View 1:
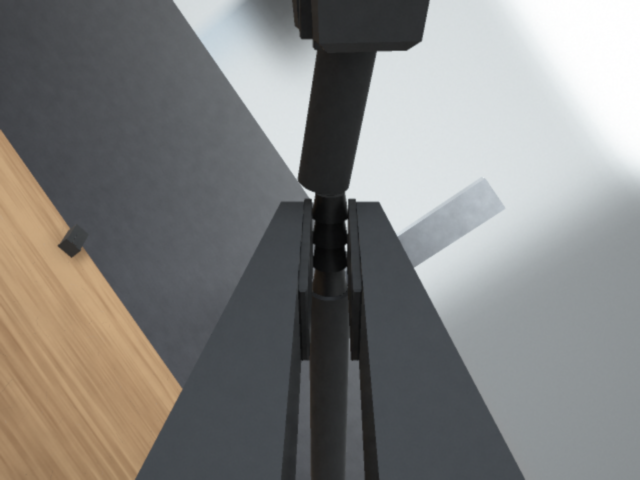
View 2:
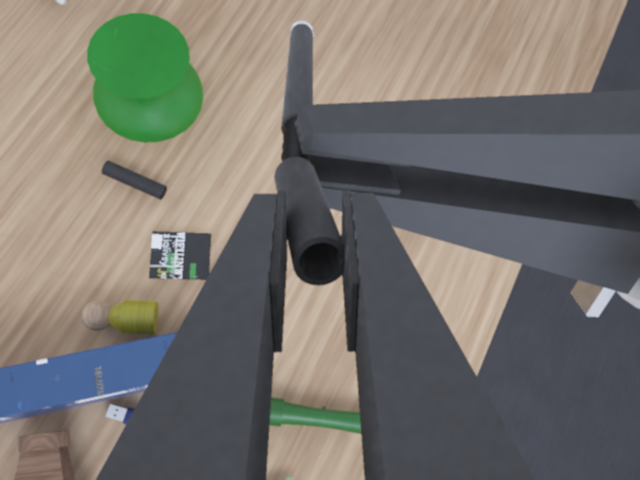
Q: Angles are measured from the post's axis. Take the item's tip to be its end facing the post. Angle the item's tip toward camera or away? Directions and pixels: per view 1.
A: toward
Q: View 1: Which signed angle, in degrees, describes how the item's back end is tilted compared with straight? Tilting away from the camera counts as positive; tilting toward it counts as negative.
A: -6°
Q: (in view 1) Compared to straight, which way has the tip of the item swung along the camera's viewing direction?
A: Away from the camera
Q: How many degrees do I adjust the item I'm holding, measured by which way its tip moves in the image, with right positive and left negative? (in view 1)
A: 9°
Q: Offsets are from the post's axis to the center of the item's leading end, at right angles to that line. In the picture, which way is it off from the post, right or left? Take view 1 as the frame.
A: left
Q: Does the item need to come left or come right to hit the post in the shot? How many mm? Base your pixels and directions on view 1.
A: Right, 2 mm
